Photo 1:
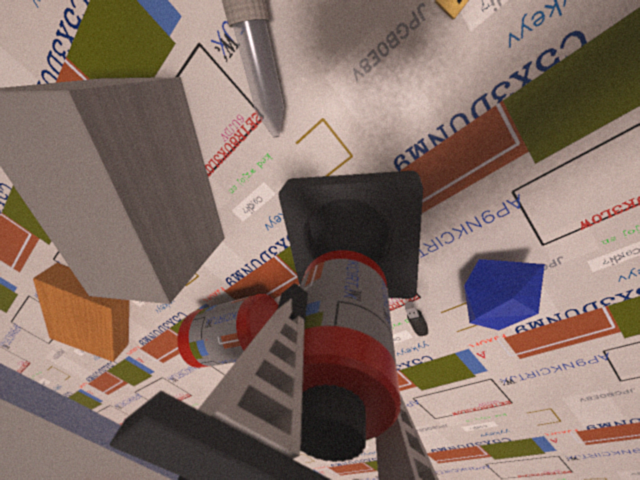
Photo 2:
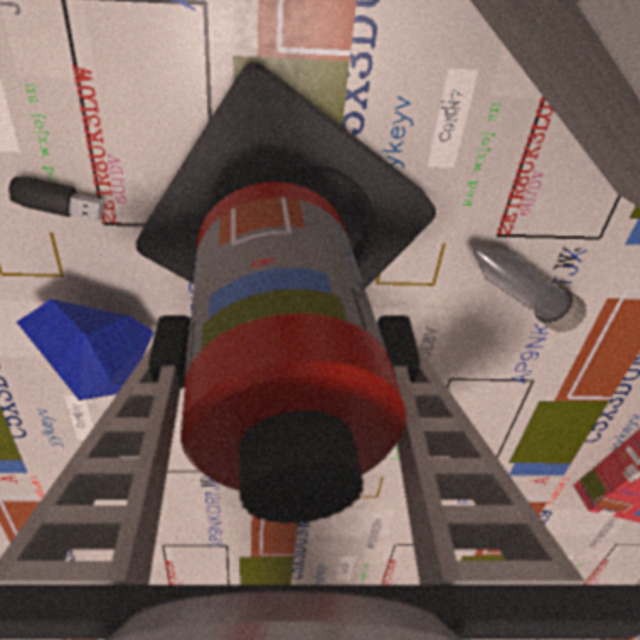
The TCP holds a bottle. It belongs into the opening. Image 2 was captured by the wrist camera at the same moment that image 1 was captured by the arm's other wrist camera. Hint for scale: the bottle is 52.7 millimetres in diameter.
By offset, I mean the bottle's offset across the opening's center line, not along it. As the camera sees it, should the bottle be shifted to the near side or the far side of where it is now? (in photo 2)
the far side
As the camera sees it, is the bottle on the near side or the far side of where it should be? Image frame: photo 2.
the near side
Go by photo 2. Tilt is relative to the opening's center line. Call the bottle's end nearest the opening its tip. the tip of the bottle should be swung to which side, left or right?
right
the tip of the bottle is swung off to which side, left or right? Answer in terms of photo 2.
left
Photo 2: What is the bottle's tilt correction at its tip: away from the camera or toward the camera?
The tip needs 6° away from the camera.
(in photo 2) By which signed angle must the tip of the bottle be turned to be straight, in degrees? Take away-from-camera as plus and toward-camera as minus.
+6°
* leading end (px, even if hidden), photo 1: (344, 284)
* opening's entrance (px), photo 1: (347, 239)
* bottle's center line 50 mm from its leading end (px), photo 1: (337, 347)
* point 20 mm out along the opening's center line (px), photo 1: (344, 257)
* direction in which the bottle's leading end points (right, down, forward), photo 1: [0.11, -0.44, 0.89]
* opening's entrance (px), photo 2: (302, 234)
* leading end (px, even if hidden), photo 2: (272, 246)
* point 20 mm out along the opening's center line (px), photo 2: (305, 258)
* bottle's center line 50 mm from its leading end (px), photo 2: (284, 349)
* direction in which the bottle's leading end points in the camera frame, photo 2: [-0.09, -0.63, 0.77]
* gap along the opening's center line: 27.8 mm
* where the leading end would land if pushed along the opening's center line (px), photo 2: (271, 213)
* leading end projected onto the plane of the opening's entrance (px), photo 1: (348, 258)
